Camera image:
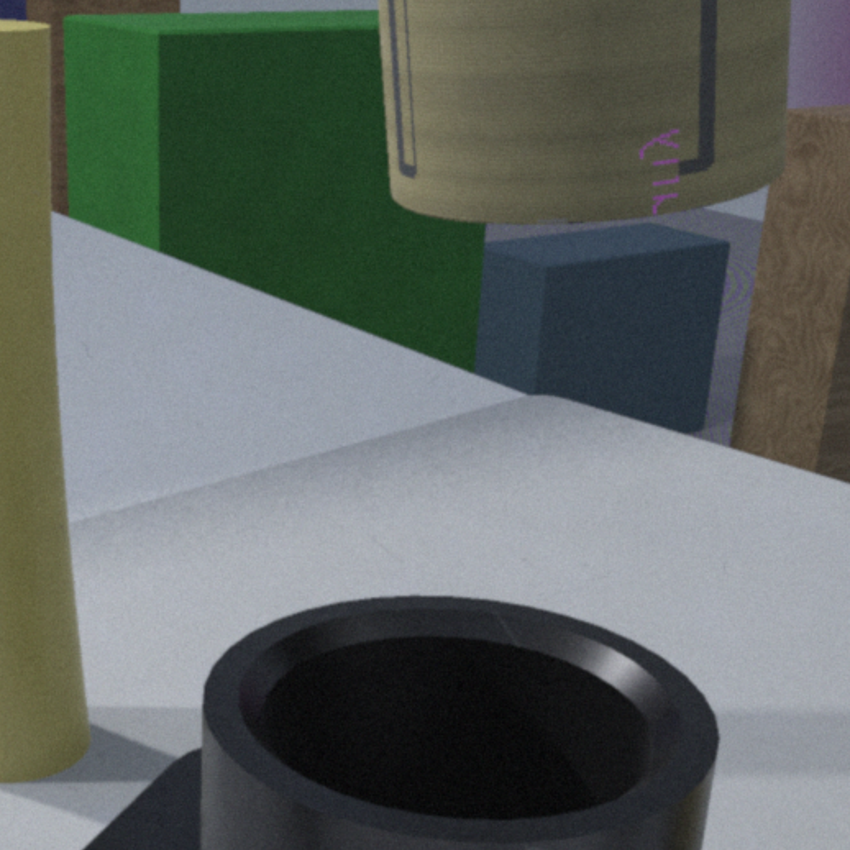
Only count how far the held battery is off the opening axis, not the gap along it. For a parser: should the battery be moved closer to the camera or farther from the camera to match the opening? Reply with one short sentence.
It should be moved closer to the camera.

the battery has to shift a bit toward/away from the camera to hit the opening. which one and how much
toward, 20.0 mm

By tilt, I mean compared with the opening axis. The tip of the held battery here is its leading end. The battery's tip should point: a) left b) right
a

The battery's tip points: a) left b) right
b

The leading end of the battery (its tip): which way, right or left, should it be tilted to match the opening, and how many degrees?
Left, 7°

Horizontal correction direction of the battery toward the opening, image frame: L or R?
L

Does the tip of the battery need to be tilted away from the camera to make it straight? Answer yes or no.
no

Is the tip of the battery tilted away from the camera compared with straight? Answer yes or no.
yes
